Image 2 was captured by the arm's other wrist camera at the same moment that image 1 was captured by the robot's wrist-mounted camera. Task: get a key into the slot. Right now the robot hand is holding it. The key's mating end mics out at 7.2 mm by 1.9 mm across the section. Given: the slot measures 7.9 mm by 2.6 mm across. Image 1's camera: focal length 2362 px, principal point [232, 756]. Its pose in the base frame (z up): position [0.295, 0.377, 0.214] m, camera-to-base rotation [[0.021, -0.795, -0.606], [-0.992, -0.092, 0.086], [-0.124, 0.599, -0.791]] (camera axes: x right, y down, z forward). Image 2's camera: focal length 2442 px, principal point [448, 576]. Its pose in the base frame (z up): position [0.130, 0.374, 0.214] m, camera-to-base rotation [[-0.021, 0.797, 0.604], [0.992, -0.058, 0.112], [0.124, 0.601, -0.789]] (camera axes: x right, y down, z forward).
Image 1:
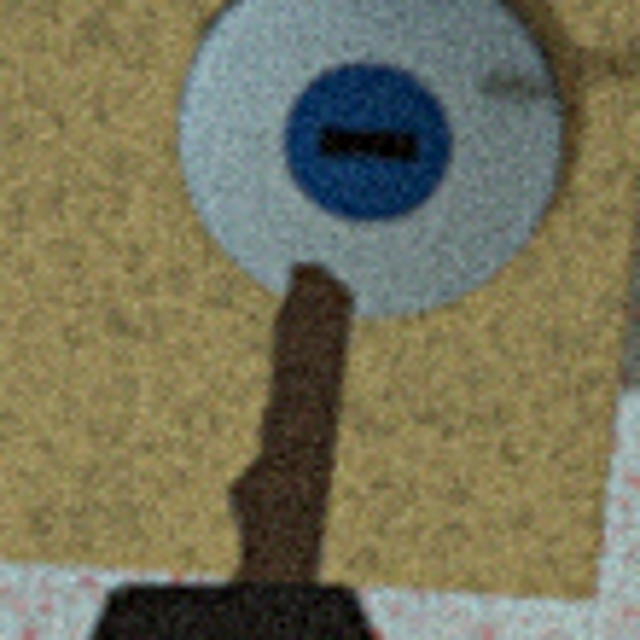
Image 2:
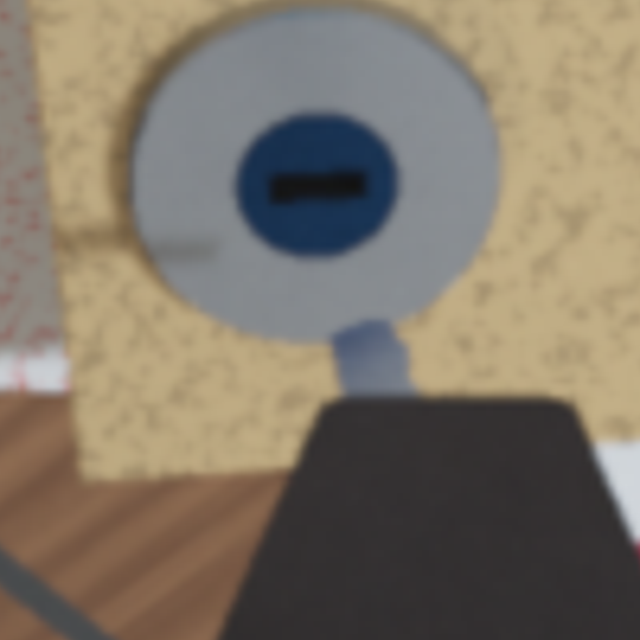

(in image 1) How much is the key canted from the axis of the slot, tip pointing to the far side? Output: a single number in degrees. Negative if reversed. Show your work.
If it were straight, the key would be seen about 26° from end-on
It's seen about 40° from end-on
Its rear end leans 40 - 26 = 14° to the far side, so its tip points to the near side
Answer: -14
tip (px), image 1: [306, 272]
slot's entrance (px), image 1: [367, 144]
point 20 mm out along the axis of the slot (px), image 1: [344, 257]
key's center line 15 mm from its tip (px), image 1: [285, 421]
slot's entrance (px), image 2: [317, 186]
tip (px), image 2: [376, 333]
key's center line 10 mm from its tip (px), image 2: [389, 377]
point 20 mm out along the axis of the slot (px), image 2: [340, 317]
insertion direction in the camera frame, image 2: [-0.12, -0.60, 0.79]
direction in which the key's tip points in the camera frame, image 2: [-0.11, -0.39, 0.91]
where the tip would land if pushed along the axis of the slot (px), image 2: [347, 183]
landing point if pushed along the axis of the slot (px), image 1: [335, 143]
